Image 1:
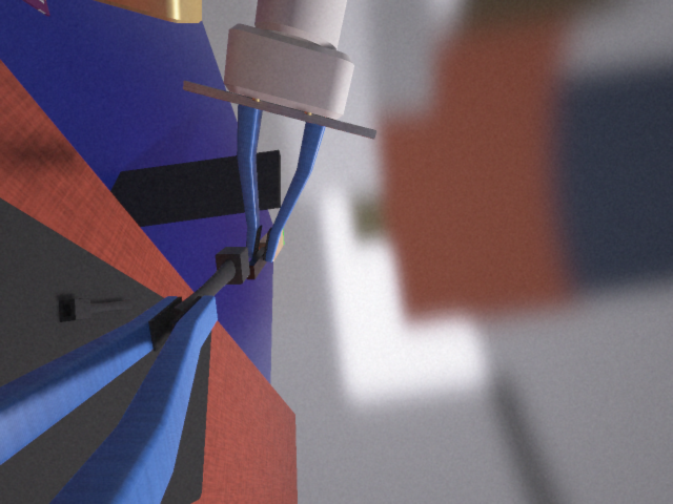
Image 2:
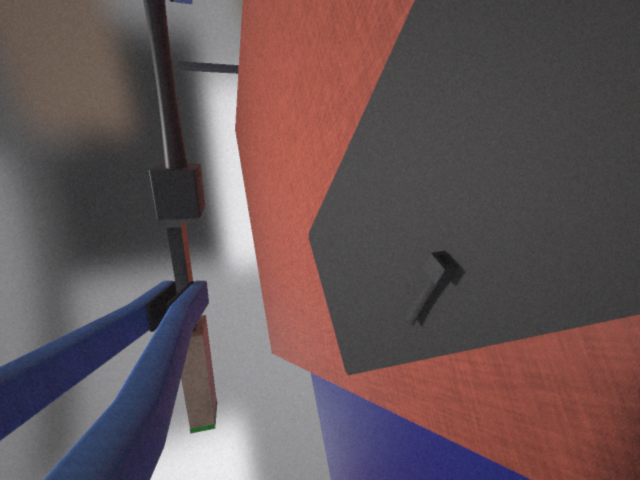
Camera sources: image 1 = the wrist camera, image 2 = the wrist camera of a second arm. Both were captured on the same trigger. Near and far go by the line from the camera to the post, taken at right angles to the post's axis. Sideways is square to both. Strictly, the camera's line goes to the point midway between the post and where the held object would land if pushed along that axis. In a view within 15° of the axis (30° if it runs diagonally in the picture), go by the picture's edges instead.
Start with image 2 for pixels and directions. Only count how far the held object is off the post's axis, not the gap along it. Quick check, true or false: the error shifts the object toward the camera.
True
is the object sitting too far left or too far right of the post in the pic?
too far right
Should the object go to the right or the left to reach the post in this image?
The left
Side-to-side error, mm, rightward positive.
3.4 mm
